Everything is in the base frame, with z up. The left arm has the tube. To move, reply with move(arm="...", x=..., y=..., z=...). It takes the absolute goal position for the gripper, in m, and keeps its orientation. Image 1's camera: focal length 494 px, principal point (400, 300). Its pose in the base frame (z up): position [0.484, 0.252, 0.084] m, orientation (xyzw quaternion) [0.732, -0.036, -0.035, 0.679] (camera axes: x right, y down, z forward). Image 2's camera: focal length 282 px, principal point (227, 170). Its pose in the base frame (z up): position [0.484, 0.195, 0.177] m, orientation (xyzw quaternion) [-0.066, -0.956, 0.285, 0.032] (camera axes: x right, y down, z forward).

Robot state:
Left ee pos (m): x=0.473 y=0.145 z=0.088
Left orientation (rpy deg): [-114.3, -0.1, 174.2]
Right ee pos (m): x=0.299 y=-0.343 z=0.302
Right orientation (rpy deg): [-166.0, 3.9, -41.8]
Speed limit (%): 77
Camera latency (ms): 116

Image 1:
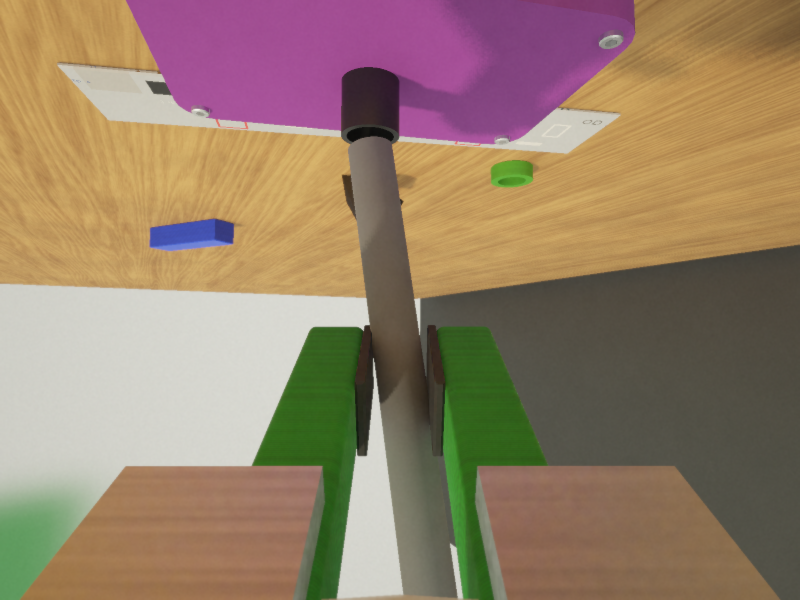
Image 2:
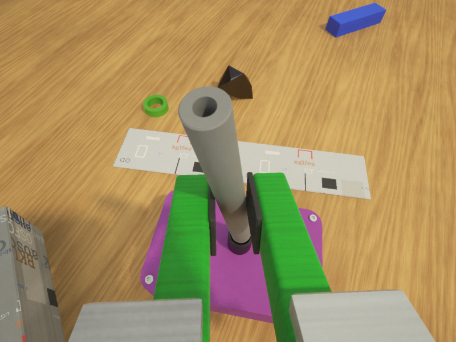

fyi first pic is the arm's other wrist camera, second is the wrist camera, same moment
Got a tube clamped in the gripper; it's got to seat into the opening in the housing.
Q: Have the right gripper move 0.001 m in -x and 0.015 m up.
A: move(arm="right", x=0.298, y=-0.343, z=0.317)
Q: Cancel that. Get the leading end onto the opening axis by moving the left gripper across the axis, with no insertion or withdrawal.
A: move(arm="left", x=0.473, y=0.145, z=0.088)
